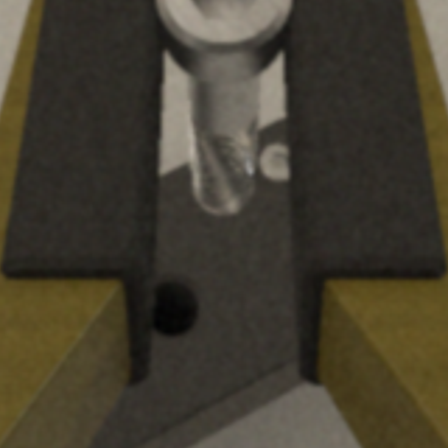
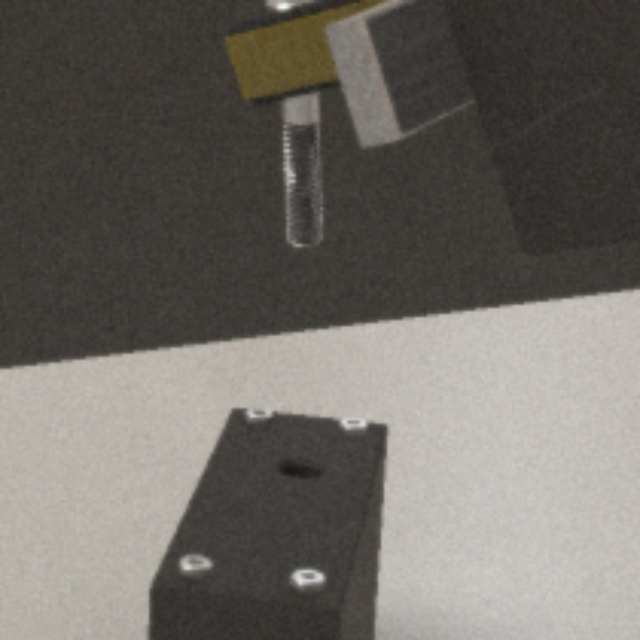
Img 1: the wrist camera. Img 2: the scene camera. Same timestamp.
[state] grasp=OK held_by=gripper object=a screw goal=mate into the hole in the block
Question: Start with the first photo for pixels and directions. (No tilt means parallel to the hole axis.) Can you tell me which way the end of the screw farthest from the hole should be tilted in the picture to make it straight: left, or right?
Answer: Right
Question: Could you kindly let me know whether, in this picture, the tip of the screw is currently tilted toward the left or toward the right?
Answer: The tip is tilted toward the right.
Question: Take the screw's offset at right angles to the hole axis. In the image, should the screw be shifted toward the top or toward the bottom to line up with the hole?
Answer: Toward the bottom
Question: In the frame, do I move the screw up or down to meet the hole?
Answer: down
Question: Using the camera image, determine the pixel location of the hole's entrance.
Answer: (172, 307)
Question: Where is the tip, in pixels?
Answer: (224, 185)
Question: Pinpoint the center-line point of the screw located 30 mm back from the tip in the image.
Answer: (224, 52)
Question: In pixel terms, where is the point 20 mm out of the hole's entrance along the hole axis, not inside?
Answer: (190, 262)
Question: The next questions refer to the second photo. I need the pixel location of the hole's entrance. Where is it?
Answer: (301, 468)
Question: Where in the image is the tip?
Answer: (305, 240)
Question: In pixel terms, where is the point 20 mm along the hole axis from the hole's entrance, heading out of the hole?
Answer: (307, 351)
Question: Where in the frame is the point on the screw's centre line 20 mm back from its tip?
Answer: (301, 121)
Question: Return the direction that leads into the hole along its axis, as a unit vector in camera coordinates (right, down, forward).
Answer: [-0.03, 0.98, 0.21]
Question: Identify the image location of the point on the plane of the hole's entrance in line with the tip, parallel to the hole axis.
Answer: (292, 462)
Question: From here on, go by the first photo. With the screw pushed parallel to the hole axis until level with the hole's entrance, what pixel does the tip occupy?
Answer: (183, 285)
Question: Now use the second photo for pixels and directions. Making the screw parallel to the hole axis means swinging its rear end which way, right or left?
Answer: right
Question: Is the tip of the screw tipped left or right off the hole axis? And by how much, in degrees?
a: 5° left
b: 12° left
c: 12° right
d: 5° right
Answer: d
